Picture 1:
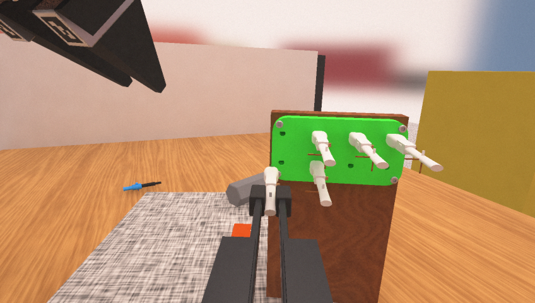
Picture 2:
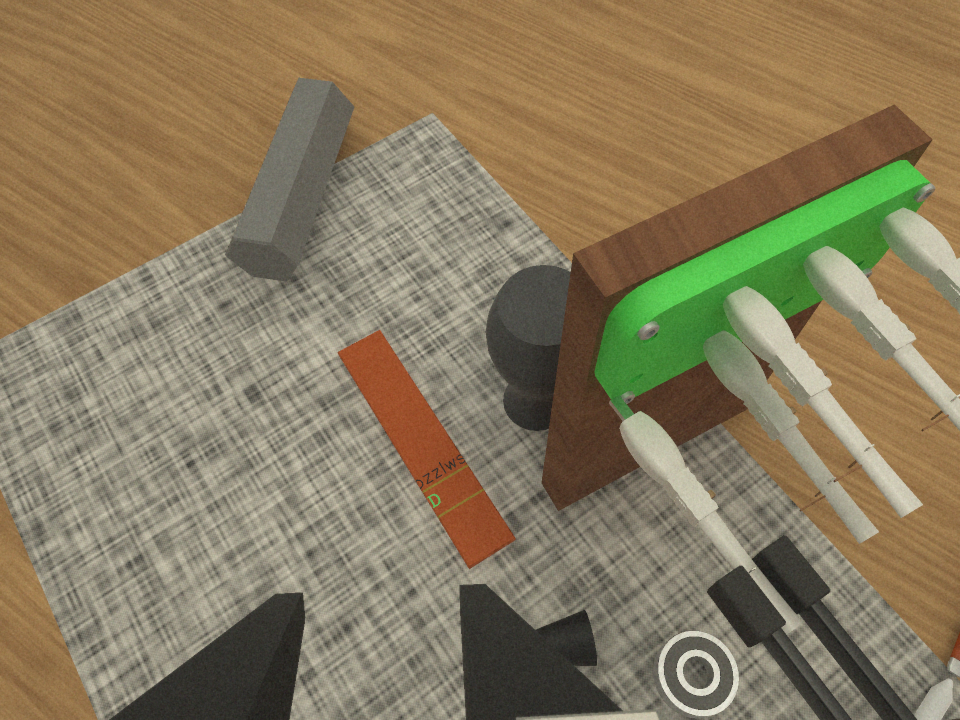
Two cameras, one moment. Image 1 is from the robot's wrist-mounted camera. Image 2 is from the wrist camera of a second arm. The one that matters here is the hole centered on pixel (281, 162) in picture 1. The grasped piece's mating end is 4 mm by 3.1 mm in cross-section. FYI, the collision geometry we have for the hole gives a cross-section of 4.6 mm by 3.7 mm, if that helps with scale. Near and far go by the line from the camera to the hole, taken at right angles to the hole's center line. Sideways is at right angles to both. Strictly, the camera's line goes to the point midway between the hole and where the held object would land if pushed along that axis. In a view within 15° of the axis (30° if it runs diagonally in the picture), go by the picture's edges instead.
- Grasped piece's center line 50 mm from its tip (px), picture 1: (270, 192)
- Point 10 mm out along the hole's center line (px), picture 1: (280, 166)
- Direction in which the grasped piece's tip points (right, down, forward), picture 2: [-0.52, -0.74, 0.42]
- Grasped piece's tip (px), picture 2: (614, 399)
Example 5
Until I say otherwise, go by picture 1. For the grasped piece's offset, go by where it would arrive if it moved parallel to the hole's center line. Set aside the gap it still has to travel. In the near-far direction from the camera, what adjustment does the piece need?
Move it nearer the camera.
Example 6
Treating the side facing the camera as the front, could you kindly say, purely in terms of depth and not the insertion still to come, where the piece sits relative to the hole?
Behind it
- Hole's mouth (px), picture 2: (636, 378)
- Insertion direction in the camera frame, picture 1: [0.08, -0.28, 0.96]
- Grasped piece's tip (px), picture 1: (271, 167)
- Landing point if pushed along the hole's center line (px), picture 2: (611, 395)
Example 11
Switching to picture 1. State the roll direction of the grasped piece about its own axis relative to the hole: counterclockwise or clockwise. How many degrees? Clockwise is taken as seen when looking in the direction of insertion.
Unclear from this view: somewhere between 8.0° clockwise and 23.0° counterclockwise. A closer look or another angle would help.
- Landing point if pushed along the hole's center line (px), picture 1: (271, 166)
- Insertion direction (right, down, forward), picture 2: [-0.47, -0.78, 0.42]
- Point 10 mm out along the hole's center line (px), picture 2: (655, 405)
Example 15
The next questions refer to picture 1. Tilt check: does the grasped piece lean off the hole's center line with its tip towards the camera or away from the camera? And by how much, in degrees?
Away, 1.1°
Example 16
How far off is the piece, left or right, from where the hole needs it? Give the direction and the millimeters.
7.4 mm left
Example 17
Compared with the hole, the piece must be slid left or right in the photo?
Right
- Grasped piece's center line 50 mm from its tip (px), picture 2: (724, 541)
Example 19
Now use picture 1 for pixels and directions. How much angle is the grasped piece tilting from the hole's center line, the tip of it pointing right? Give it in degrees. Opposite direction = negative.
-3.3
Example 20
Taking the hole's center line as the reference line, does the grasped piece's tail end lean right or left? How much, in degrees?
Right, 3.3°
